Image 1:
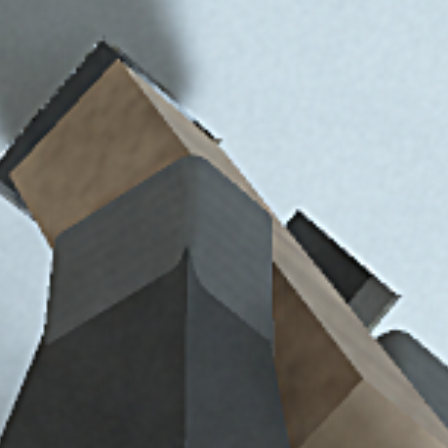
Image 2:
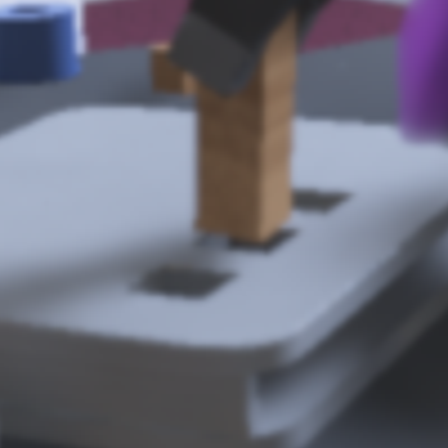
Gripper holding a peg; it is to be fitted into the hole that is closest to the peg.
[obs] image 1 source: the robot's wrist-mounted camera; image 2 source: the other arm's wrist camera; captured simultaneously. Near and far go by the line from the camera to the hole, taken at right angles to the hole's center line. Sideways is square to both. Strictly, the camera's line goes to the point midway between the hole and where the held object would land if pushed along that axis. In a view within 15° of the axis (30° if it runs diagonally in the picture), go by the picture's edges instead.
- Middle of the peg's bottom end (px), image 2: (242, 224)
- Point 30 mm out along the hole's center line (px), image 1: (286, 345)
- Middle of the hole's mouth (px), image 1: (104, 158)
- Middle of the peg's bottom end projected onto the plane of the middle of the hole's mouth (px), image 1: (106, 149)

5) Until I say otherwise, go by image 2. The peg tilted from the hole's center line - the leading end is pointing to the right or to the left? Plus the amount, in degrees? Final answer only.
3.3 degrees left

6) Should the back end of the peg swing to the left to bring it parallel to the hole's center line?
Yes
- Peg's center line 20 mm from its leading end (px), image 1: (207, 293)
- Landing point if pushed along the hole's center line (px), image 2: (242, 238)
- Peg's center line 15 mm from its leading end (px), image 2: (244, 130)
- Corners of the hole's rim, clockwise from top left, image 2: (191, 245), (227, 223), (301, 230), (267, 253)
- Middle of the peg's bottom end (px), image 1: (117, 161)

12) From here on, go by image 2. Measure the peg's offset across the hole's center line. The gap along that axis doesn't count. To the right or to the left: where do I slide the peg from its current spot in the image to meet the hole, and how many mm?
To the right, 0.6 mm
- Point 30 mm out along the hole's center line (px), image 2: (239, 44)
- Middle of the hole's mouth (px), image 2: (247, 238)

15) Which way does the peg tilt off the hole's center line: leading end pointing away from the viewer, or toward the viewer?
Away

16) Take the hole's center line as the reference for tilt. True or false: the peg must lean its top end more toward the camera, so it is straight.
False
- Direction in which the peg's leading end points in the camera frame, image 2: [0.00, 0.89, 0.46]

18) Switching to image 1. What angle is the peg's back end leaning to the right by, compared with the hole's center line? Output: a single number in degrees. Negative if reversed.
-5.0
